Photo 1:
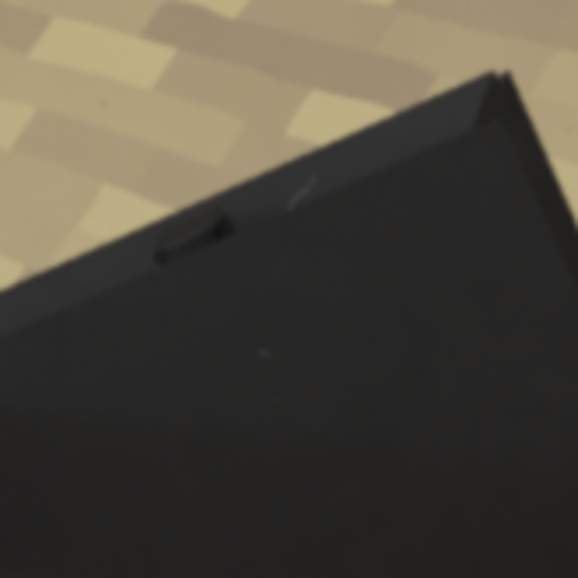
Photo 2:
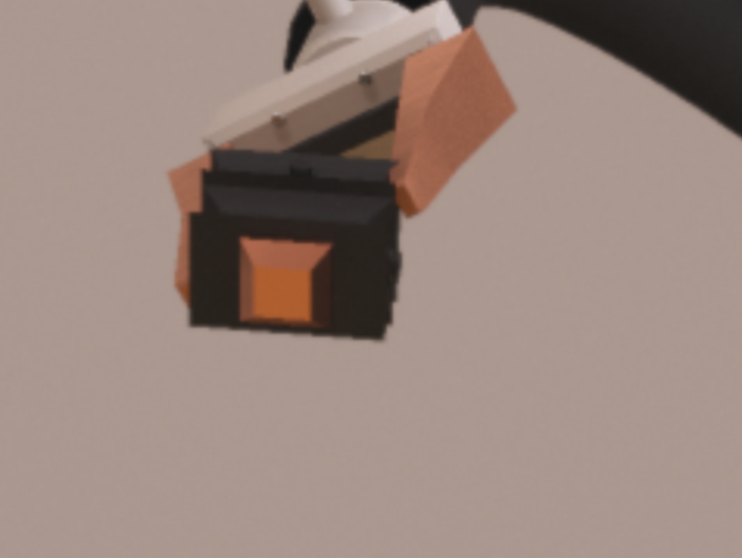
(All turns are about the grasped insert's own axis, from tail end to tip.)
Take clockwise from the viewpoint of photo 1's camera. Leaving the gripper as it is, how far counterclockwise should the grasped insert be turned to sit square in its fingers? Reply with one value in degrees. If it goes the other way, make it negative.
-30
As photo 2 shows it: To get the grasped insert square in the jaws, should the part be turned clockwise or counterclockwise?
counterclockwise
